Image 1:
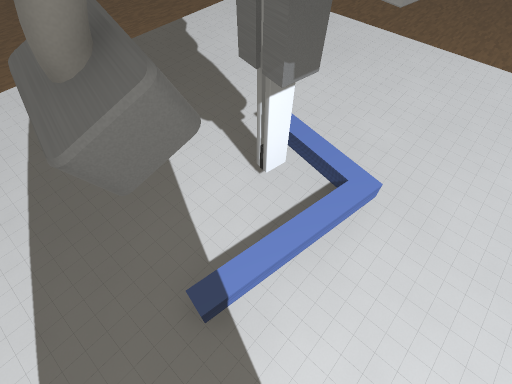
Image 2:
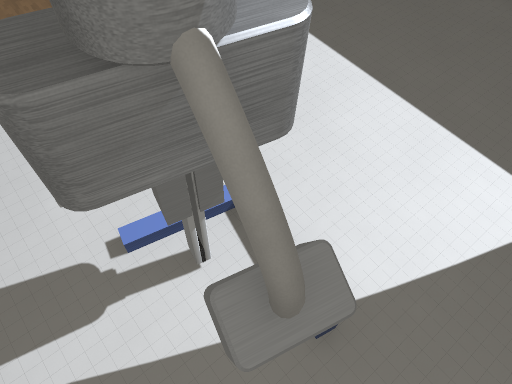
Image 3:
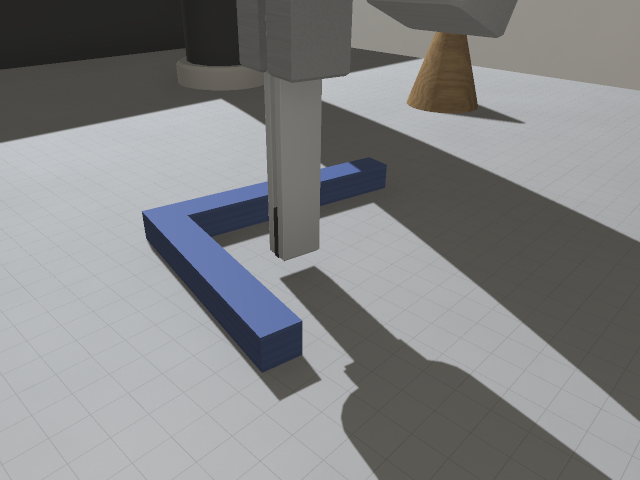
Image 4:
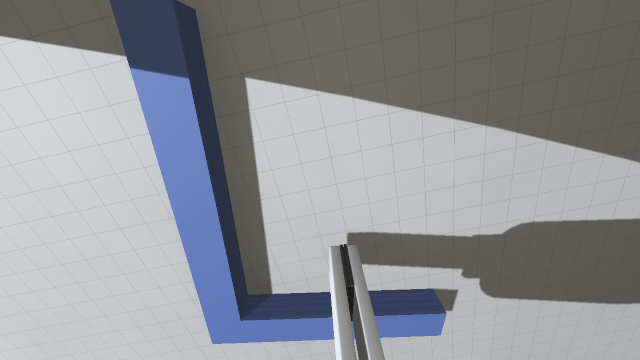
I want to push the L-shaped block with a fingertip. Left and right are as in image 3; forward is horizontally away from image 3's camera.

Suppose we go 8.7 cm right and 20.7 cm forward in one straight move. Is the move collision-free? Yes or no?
No
